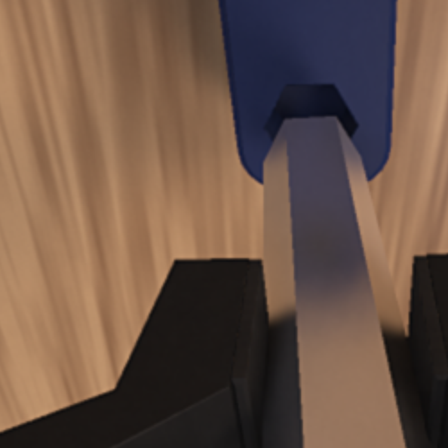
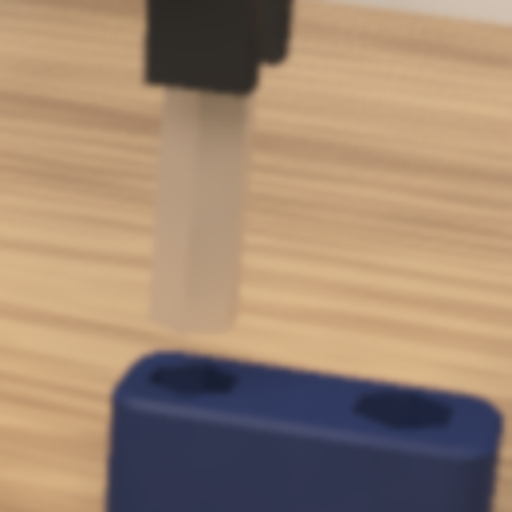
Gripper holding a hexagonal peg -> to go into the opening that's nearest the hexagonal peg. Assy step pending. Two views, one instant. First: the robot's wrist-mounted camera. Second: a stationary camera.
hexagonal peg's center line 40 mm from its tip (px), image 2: (208, 121)
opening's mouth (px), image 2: (194, 378)

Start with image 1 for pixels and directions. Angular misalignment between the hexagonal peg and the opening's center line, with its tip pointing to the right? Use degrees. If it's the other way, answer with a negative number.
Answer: -3

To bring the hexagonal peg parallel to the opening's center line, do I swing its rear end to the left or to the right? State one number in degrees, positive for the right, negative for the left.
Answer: -3
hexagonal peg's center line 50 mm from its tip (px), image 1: (332, 325)
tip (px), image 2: (193, 318)
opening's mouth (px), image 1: (311, 126)
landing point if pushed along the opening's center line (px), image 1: (312, 132)
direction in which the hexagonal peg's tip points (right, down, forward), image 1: [-0.07, -0.66, 0.75]
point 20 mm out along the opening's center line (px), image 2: (201, 282)
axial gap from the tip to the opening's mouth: 12.4 mm
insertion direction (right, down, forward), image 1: [-0.02, -0.67, 0.74]
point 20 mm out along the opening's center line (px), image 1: (311, 172)
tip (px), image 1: (312, 159)
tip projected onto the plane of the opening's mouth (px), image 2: (188, 378)
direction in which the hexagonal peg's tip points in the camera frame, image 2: [-0.07, 0.92, 0.38]

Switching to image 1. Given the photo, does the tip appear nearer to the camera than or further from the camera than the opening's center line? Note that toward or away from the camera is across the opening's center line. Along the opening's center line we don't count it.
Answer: further

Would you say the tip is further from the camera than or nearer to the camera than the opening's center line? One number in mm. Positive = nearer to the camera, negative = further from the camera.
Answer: -1.1

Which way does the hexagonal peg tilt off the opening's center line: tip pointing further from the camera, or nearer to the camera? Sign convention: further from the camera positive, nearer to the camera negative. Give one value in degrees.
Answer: +1

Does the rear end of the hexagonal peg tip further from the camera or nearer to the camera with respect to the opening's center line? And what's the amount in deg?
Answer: nearer, 1 deg

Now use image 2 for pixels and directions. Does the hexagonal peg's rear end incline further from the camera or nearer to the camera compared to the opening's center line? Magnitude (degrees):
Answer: nearer, 3 deg

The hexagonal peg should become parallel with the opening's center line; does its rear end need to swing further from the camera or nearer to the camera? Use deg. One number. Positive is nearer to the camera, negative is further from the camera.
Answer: -3
